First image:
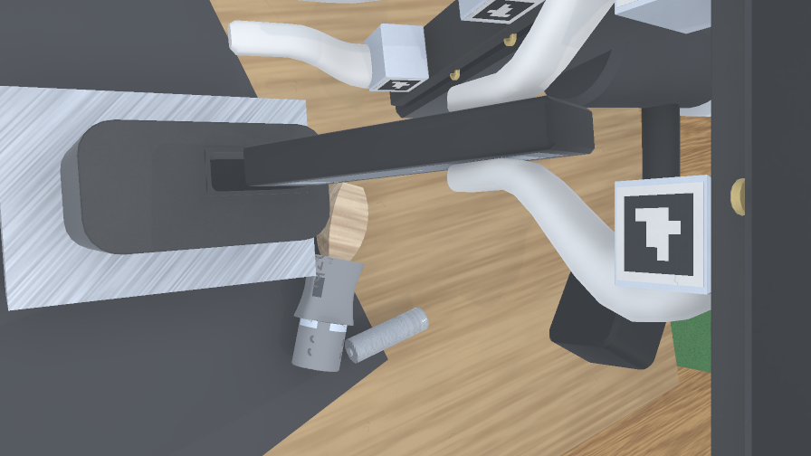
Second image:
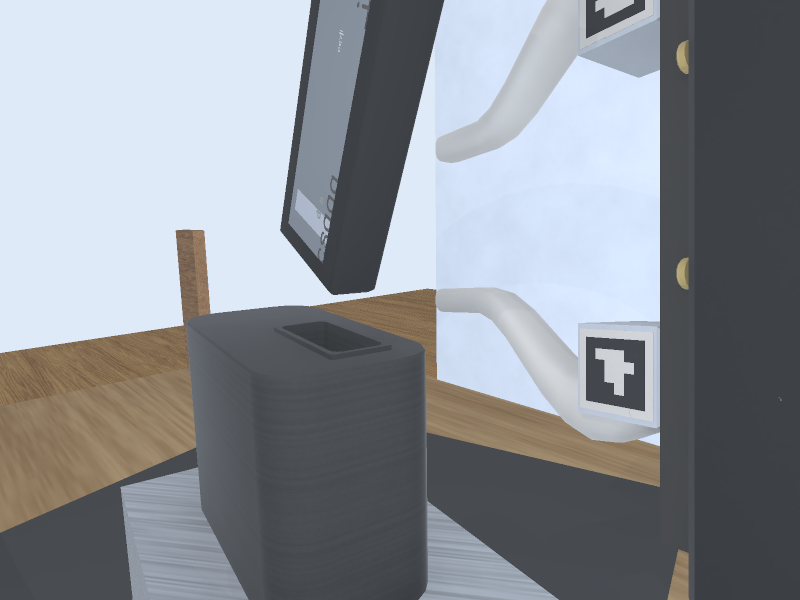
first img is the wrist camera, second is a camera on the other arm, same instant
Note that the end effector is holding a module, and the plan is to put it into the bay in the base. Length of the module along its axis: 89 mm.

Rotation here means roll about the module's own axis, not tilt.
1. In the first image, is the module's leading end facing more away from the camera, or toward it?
away

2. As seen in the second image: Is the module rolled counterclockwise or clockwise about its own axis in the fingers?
counterclockwise

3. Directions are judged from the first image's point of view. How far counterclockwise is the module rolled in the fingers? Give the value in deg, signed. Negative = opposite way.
3.8

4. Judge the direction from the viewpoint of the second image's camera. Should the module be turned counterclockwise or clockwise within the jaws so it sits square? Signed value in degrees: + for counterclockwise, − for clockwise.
-3.8
